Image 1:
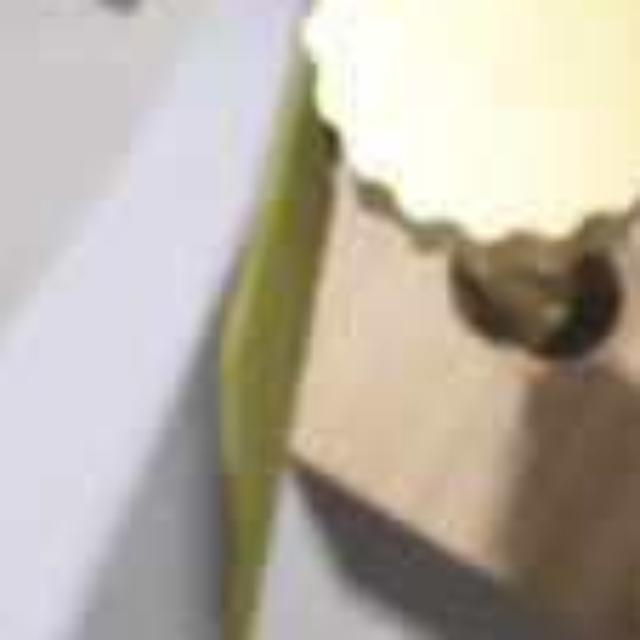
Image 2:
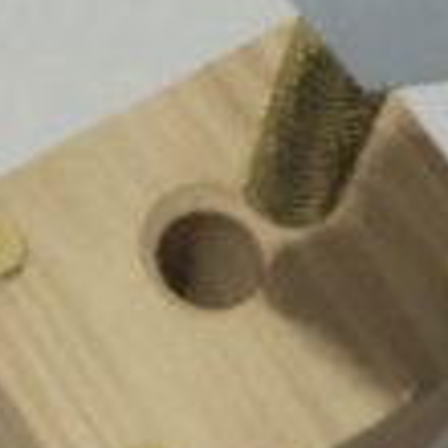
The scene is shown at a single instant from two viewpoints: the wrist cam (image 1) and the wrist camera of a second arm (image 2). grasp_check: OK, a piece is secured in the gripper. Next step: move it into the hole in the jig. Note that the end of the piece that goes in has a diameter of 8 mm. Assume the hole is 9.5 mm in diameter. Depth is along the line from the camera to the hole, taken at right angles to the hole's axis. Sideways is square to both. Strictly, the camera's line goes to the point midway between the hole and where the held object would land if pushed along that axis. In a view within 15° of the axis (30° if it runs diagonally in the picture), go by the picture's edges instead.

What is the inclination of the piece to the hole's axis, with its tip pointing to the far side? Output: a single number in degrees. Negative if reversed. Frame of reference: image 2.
-4

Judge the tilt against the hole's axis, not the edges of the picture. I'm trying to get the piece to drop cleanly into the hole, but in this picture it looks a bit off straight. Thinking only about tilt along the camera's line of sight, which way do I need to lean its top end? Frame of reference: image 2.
Toward the camera
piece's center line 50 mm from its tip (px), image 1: (516, 51)
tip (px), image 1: (509, 288)

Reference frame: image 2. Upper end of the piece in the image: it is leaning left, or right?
left

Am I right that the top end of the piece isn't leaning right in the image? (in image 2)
Yes
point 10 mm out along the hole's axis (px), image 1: (553, 274)
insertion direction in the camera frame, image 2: [-0.08, 0.42, 0.90]
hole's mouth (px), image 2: (215, 251)
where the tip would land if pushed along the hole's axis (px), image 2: (227, 286)
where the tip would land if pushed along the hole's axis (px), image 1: (527, 325)
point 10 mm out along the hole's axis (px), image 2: (244, 201)

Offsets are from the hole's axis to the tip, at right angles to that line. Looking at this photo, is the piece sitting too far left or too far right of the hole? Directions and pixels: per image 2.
It's sitting too far right.

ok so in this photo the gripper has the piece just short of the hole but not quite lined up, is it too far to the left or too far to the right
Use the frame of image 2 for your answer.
too far to the right
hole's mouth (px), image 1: (560, 293)
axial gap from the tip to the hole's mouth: 20 mm
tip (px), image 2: (289, 187)

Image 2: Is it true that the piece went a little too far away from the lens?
No

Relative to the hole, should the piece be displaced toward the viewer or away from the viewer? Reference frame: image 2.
Away from the viewer
